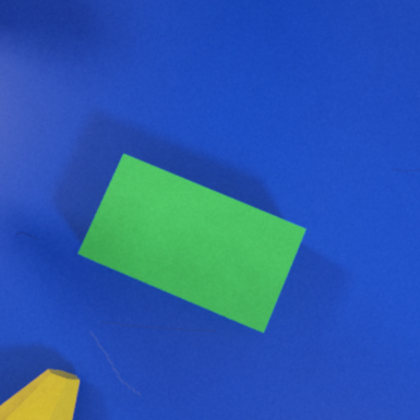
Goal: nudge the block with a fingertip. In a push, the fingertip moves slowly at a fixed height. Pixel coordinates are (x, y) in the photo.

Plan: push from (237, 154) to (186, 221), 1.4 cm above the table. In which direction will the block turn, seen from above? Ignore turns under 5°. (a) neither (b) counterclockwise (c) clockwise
b
